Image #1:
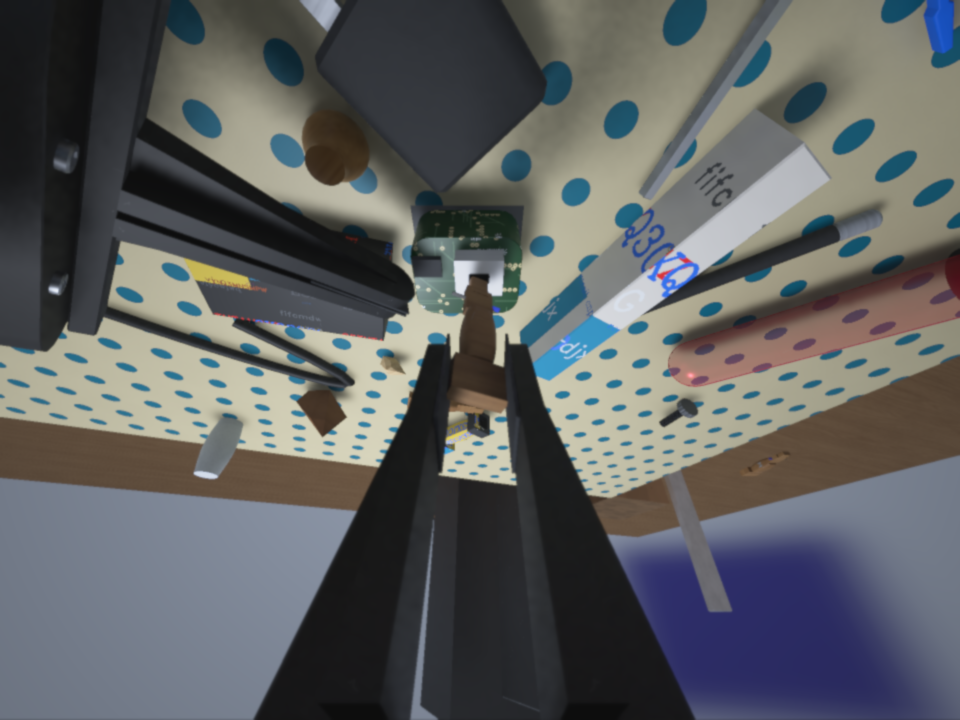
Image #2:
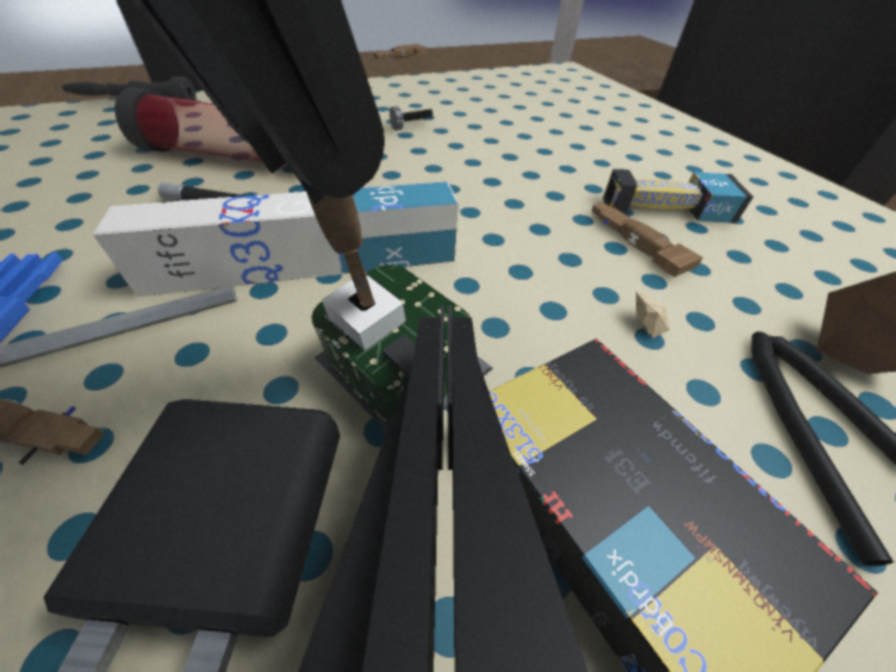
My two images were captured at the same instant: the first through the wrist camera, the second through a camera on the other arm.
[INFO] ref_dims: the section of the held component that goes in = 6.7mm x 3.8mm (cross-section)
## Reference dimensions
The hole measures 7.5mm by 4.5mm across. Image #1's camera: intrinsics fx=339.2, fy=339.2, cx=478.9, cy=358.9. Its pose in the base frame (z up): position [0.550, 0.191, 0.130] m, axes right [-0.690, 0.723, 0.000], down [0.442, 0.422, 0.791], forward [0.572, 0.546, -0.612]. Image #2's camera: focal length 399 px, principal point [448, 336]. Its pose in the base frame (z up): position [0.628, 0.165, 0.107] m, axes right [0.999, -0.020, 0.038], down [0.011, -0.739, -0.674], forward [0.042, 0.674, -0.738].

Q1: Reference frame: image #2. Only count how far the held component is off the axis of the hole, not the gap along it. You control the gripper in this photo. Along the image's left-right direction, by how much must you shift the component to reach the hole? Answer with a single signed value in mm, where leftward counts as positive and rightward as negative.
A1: +1 mm
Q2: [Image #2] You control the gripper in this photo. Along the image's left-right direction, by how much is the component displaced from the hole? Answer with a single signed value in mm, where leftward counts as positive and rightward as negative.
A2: -1 mm
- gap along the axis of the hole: 1 mm
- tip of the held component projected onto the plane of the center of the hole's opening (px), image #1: [478, 282]
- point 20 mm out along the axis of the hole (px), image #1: [479, 314]
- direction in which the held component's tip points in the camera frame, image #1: [0.00, -0.69, 0.73]
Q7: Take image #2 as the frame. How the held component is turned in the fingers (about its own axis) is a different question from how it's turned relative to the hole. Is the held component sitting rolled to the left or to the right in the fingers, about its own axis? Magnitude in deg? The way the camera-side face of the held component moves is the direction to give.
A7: left, 23°
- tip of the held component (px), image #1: [478, 283]
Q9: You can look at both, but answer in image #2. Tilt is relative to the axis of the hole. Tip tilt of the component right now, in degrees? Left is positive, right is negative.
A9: -3°
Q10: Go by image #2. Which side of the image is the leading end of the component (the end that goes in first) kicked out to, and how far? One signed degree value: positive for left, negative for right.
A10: -3°
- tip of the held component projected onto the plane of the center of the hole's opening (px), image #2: [366, 298]
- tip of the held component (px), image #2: [366, 297]
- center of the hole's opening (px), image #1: [479, 279]
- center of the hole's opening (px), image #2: [361, 301]
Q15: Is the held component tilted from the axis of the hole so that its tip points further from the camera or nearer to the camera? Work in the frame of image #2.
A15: further
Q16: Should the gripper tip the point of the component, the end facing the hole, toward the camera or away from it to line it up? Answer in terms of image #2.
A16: Toward the camera
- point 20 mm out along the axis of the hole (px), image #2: [345, 242]
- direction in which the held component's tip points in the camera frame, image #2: [0.07, 0.59, 0.81]
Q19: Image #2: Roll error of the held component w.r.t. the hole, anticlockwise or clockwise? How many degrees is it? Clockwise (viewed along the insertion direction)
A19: clockwise, 23°
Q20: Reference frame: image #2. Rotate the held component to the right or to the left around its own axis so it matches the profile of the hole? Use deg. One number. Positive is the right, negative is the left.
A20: 23
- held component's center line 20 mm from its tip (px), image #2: [346, 241]
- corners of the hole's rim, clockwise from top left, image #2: [347, 298], [360, 290], [376, 303], [363, 312]
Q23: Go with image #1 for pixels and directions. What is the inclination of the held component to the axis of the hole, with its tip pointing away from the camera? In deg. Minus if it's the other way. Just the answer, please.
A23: 4
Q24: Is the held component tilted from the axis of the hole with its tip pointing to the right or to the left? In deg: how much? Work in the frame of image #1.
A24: 0°
